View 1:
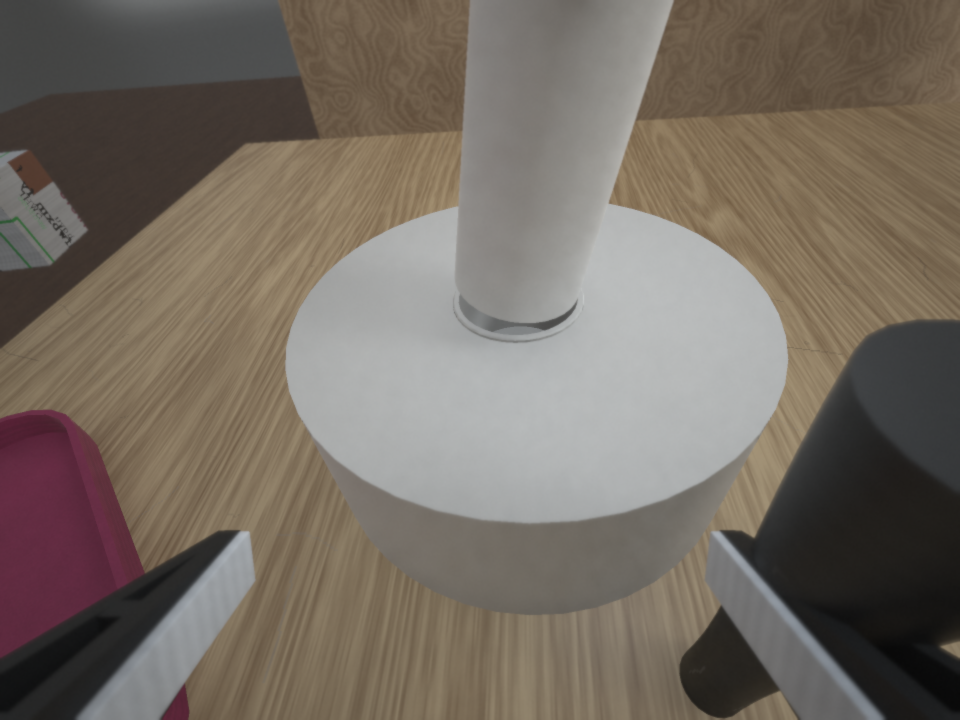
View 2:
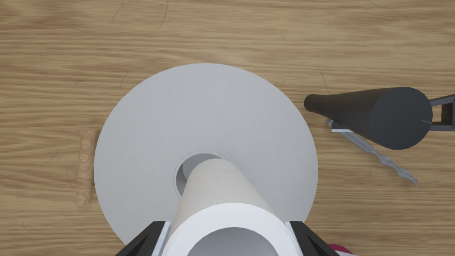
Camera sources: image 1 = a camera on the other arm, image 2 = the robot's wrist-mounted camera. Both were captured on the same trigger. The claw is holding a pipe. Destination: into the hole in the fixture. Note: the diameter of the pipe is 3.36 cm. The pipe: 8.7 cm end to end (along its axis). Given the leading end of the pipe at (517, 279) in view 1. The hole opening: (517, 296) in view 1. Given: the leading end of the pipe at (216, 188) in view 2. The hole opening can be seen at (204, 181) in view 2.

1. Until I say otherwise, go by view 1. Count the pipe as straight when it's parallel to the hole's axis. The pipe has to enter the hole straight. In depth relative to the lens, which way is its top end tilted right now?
Toward the lens
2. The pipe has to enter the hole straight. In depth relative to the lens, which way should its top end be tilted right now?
Away from the lens
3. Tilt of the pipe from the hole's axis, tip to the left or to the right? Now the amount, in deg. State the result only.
Left, 10°
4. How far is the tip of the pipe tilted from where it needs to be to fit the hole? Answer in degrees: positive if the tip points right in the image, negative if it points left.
-10°
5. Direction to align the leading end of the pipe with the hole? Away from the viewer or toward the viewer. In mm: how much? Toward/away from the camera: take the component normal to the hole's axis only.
Away, 7.1 mm
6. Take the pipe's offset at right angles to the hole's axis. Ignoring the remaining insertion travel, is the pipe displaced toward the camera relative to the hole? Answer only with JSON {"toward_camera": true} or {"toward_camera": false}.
{"toward_camera": true}
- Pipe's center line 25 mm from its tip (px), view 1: (533, 192)
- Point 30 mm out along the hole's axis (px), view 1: (515, 198)
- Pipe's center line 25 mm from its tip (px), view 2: (218, 200)
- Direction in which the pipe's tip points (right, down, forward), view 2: [-0.09, 0.00, 1.00]
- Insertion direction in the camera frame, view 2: [-0.02, -0.16, 0.99]
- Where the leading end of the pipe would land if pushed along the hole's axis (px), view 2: (216, 181)
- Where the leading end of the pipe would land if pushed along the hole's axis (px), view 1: (517, 311)
